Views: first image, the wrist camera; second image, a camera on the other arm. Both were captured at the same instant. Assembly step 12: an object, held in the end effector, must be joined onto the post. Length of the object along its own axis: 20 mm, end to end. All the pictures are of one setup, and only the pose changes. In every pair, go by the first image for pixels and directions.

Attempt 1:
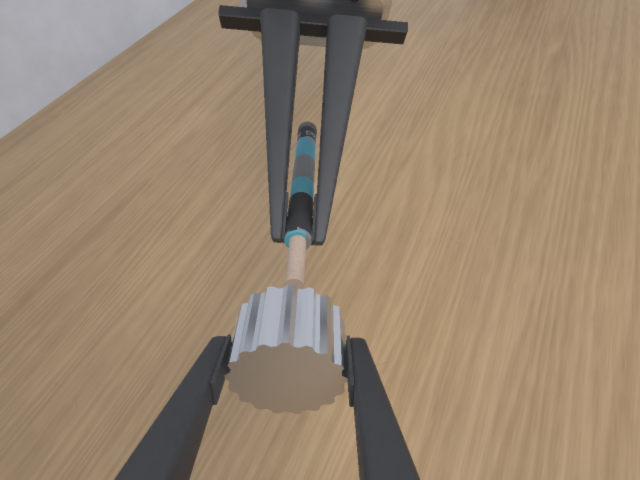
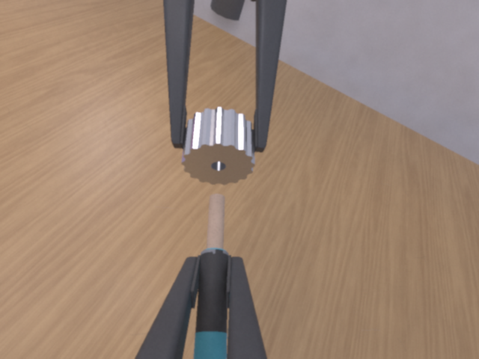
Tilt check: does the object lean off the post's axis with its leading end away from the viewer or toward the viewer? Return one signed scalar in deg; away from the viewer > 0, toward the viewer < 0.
0
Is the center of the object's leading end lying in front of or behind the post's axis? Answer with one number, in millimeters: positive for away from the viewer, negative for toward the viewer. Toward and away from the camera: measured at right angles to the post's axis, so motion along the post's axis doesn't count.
0.0
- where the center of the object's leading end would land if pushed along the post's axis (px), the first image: (294, 285)
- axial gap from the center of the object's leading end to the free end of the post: 16.2 mm

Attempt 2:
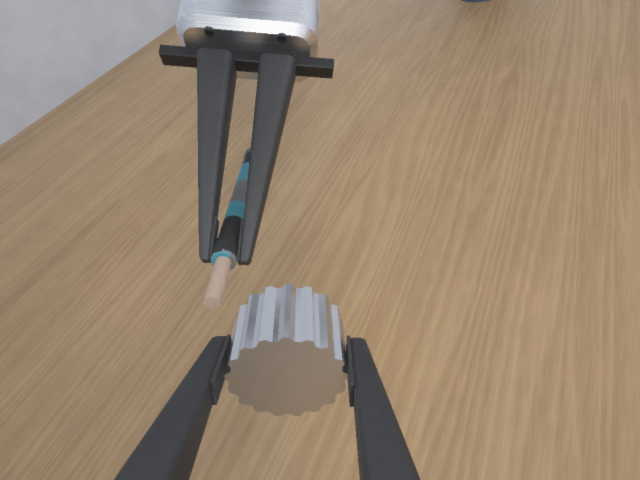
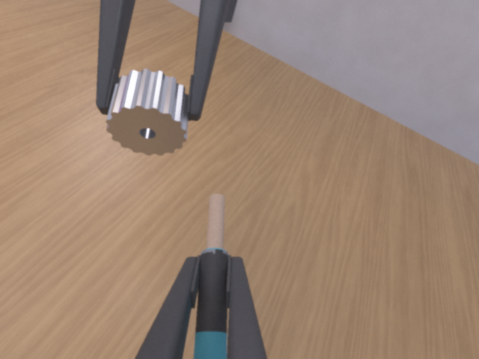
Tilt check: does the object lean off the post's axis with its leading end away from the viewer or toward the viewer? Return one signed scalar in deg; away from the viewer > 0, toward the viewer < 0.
2
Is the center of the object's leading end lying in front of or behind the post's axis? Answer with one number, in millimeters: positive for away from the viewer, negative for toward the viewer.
-19.2
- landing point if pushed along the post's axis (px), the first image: (292, 276)
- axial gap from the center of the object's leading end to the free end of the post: 22.3 mm

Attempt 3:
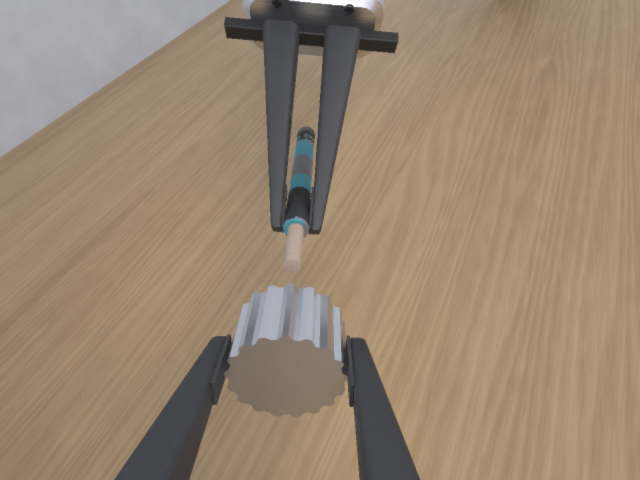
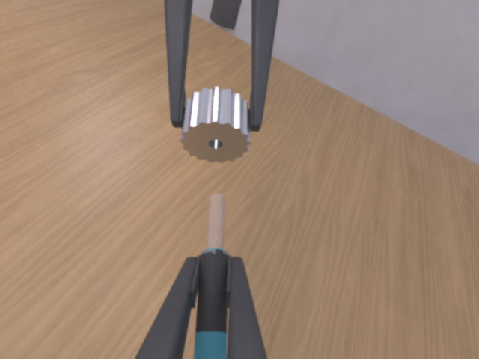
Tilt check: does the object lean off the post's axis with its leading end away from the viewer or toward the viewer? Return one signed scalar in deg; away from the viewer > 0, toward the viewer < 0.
3
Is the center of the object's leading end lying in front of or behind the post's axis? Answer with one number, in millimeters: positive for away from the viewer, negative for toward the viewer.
-0.4
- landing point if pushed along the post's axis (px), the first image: (296, 266)
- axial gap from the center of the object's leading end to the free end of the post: 28.6 mm

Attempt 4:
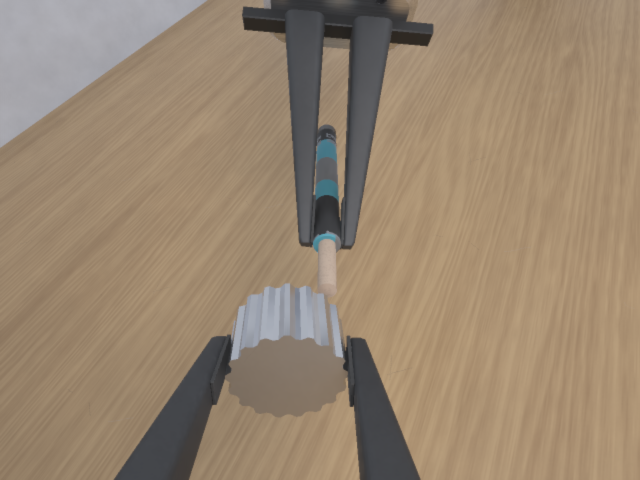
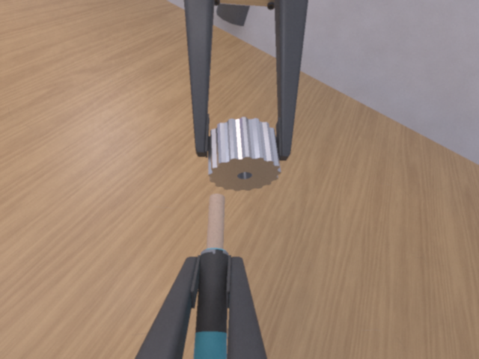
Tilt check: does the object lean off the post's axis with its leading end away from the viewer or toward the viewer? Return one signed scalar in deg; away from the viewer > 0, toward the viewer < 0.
5
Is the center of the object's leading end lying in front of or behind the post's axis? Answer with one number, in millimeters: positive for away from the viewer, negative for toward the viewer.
2.7
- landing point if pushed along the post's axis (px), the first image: (291, 295)
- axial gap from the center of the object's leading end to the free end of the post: 13.1 mm
